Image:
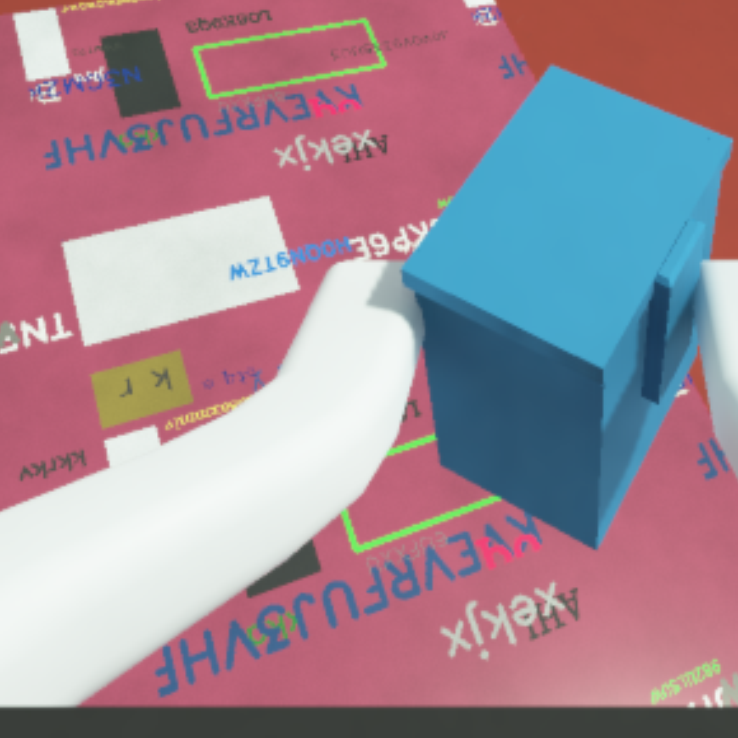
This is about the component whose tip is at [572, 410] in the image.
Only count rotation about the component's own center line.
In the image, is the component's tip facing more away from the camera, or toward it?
away
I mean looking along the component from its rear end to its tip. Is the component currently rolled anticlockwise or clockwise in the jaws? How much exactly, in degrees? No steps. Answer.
clockwise, 28°
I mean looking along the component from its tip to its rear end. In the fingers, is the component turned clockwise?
no
